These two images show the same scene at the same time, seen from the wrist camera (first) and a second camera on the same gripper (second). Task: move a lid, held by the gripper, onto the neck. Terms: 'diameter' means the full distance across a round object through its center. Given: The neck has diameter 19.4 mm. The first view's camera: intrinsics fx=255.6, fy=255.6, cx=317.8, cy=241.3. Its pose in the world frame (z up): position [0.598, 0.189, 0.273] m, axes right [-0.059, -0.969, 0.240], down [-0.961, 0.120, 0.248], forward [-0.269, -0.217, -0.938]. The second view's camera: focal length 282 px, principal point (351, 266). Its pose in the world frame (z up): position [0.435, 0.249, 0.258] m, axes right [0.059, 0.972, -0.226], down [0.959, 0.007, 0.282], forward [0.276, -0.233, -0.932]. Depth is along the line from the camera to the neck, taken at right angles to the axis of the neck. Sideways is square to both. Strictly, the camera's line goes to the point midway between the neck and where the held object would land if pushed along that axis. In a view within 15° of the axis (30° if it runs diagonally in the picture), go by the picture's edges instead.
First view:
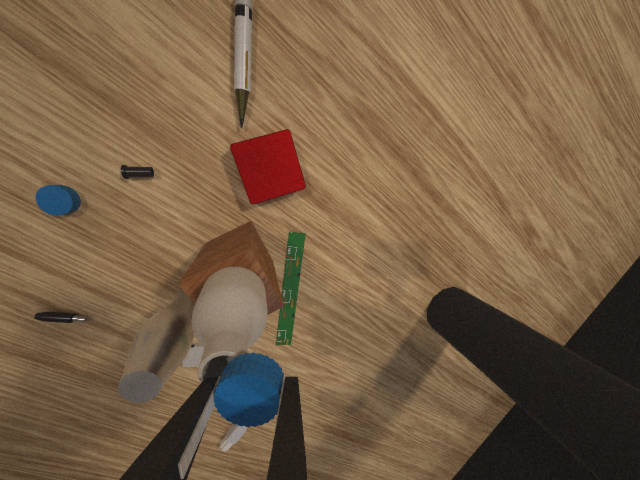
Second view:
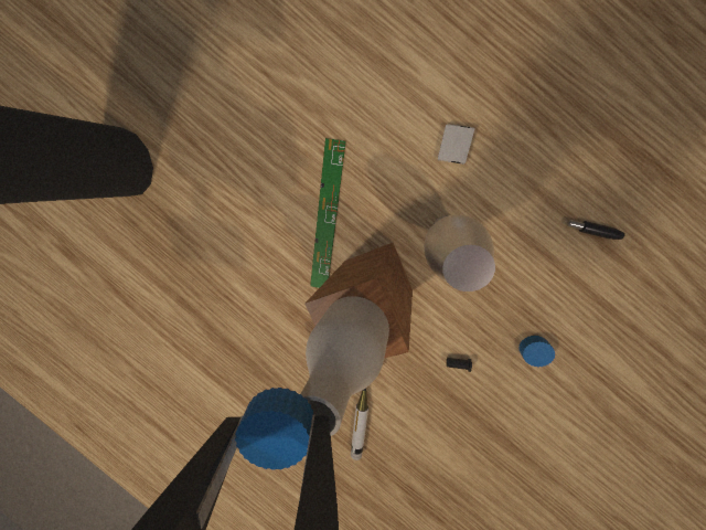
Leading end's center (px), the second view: (280, 415)
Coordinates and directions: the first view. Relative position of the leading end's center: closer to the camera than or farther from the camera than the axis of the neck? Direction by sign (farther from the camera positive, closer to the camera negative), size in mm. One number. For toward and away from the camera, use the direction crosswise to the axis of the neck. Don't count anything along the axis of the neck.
0.4
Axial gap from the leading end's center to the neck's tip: 4.2 mm
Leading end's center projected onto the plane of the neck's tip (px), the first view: (254, 370)
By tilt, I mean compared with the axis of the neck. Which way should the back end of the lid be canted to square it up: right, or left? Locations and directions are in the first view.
It should be canted right.
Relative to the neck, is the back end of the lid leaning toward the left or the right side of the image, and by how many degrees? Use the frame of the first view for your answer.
Toward the left side, 13.2 degrees
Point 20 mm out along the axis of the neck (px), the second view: (294, 467)
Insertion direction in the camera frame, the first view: [-0.24, -0.25, 0.94]
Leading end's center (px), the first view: (254, 378)
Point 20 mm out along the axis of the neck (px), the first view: (216, 414)
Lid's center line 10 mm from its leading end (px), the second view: (273, 438)
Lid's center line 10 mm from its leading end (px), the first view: (248, 398)
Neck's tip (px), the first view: (222, 371)
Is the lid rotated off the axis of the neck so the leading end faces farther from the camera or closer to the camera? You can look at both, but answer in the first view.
Closer
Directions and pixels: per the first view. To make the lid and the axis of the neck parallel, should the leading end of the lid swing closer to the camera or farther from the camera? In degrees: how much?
2.9° farther
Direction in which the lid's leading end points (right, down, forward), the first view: [-0.01, -0.27, 0.96]
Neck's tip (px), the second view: (316, 417)
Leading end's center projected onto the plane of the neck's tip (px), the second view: (285, 407)
